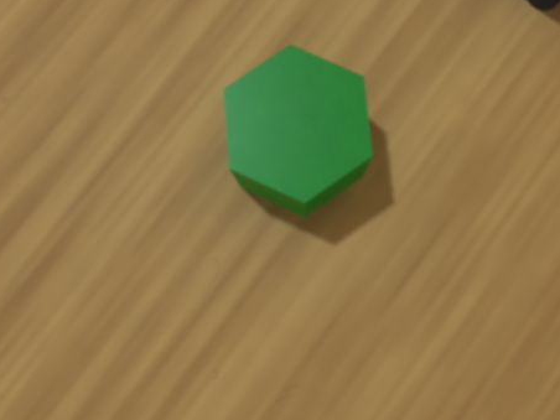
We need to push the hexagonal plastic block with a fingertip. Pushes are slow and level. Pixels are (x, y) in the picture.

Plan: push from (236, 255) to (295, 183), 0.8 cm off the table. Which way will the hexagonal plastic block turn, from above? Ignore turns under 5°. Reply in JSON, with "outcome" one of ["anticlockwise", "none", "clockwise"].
{"outcome": "anticlockwise"}
